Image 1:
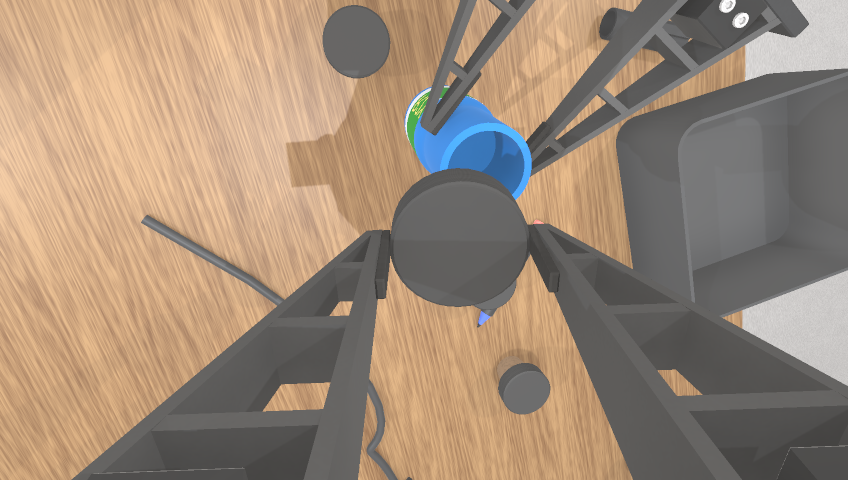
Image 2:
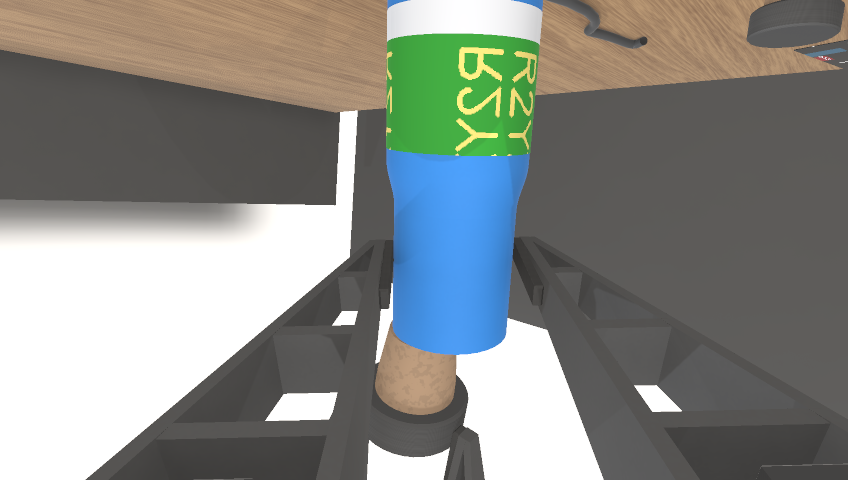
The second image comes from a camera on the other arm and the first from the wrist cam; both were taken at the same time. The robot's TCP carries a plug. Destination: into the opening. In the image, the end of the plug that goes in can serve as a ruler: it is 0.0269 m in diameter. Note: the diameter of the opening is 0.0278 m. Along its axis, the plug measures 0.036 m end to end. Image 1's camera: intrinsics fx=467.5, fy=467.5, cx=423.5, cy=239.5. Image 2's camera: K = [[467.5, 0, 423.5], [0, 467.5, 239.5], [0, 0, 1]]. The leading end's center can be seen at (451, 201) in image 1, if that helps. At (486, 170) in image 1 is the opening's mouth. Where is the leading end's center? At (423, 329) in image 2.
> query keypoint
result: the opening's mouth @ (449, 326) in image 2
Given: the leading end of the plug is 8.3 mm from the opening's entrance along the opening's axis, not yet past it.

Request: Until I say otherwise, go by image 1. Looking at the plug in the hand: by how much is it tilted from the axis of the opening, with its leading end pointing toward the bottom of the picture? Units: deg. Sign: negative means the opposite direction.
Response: -1
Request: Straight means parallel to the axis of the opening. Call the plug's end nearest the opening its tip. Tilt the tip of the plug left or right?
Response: Left
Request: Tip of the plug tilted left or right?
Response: Right
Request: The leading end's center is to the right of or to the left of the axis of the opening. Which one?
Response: Left
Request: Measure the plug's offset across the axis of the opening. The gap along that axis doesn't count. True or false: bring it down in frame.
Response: False
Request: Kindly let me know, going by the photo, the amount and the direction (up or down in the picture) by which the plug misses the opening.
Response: Down, 7.7 mm
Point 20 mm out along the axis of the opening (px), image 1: (503, 188)
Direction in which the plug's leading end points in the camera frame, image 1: [-0.01, -0.43, 0.90]
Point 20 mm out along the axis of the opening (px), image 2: (446, 386)
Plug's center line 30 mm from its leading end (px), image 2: (412, 403)
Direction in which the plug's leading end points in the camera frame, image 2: [0.14, -0.93, -0.35]
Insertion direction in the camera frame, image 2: [0.03, -0.96, -0.27]
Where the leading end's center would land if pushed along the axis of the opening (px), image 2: (424, 306)
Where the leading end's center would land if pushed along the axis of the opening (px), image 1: (446, 193)
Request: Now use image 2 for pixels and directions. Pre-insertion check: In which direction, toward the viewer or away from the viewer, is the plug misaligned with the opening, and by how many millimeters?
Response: Away from the viewer, 13.9 mm
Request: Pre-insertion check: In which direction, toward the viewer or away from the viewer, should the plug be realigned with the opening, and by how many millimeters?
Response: Toward the viewer, 13.9 mm
